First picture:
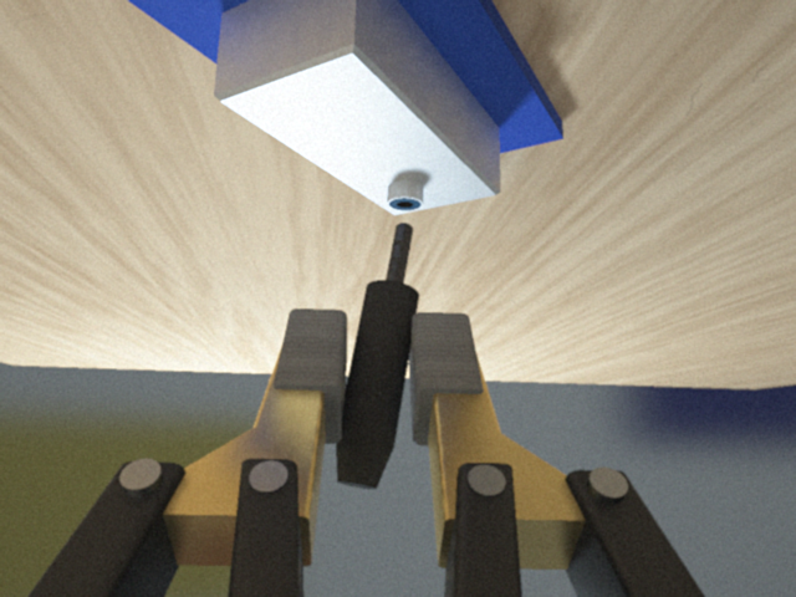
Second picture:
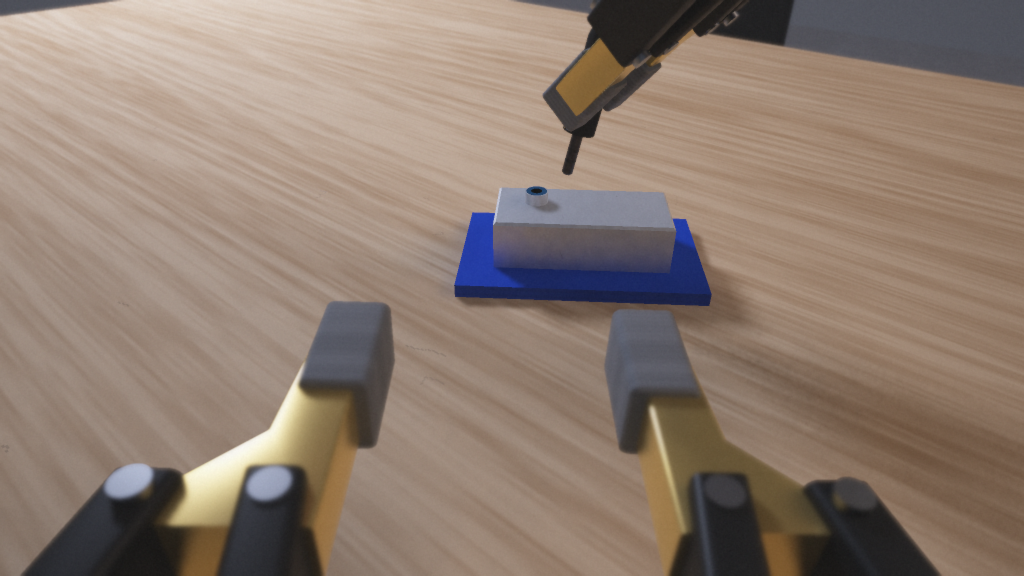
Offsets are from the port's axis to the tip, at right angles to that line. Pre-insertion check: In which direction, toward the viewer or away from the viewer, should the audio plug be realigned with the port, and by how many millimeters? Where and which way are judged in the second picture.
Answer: Away from the viewer, 5.5 mm

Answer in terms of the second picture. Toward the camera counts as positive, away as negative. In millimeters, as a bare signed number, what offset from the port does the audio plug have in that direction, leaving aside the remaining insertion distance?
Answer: 5.5

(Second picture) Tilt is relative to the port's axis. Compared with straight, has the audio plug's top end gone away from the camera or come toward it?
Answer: Away

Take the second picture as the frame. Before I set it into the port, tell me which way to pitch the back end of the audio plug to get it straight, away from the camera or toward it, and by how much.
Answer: Toward the camera by 3°

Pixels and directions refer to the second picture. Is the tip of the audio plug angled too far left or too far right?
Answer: Too far left

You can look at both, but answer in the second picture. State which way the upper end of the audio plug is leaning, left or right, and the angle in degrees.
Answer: Right, 12 degrees

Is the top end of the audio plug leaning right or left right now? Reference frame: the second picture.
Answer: Right

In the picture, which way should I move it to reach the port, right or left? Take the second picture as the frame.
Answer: left

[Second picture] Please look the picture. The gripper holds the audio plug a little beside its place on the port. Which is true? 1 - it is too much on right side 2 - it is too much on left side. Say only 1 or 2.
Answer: 1
